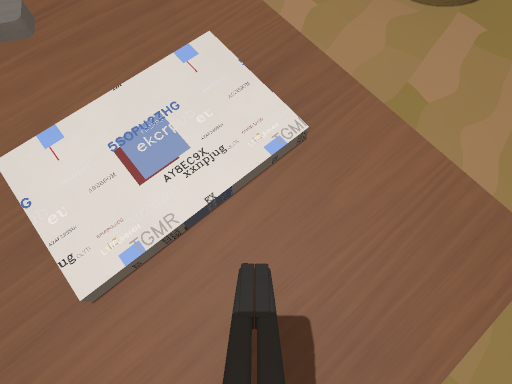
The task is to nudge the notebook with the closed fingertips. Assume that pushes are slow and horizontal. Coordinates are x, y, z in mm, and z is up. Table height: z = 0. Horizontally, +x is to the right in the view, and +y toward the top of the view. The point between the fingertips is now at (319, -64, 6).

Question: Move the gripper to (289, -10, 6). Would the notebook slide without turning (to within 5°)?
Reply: No.

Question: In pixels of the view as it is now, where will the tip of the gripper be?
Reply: (193, 158)

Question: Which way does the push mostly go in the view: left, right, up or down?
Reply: up

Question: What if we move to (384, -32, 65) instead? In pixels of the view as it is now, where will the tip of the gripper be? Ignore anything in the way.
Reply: (468, 136)
